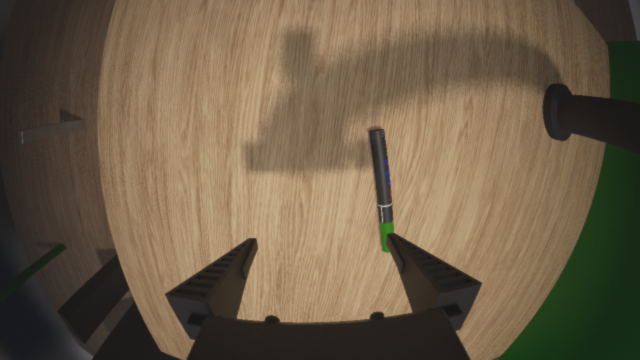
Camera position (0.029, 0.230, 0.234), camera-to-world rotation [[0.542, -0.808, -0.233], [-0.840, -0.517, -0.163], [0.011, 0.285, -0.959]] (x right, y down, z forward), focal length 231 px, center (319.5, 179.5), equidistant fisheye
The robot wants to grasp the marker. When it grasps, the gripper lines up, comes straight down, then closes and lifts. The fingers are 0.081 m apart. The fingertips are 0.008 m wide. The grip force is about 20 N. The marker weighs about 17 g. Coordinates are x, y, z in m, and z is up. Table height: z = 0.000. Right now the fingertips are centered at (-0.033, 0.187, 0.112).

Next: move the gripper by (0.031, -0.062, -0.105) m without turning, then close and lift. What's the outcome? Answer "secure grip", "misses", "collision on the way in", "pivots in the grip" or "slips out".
secure grip

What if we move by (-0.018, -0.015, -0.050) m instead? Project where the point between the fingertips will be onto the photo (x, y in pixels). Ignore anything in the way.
(323, 234)

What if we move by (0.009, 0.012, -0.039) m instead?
(313, 198)

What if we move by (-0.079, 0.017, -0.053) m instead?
(260, 262)

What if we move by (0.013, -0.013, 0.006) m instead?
(352, 241)
